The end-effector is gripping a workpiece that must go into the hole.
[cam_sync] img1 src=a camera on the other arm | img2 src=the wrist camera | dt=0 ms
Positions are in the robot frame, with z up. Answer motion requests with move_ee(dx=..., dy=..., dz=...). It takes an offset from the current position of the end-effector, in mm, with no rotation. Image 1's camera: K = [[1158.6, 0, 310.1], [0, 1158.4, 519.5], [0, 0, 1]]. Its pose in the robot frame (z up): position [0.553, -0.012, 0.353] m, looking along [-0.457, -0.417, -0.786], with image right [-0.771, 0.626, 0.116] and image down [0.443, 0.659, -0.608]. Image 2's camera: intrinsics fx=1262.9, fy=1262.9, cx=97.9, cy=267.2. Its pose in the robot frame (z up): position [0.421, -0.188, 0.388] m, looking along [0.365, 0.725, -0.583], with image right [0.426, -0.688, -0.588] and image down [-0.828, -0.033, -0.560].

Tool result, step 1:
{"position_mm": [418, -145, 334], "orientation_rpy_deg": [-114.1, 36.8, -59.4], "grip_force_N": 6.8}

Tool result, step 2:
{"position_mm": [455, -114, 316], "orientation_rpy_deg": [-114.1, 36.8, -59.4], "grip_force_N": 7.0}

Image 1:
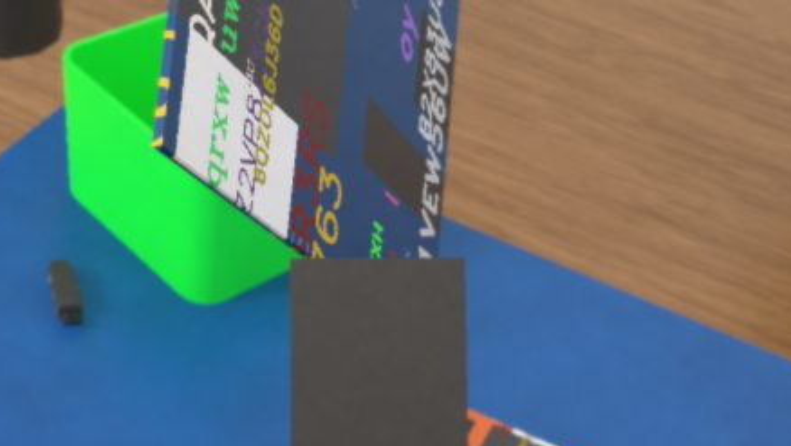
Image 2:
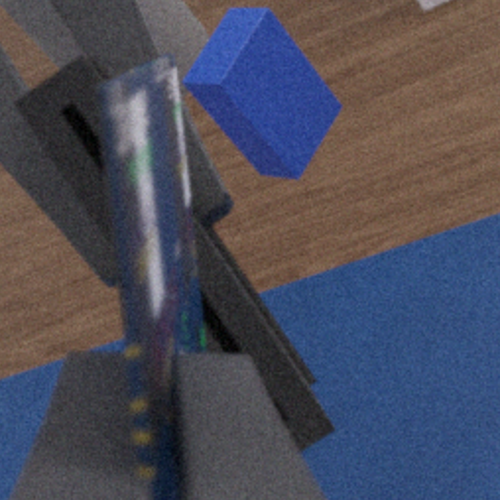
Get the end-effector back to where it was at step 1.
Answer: move_ee(dx=-37, dy=-31, dz=18)
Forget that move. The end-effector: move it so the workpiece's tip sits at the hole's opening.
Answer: move_ee(dx=1, dy=8, dz=-6)
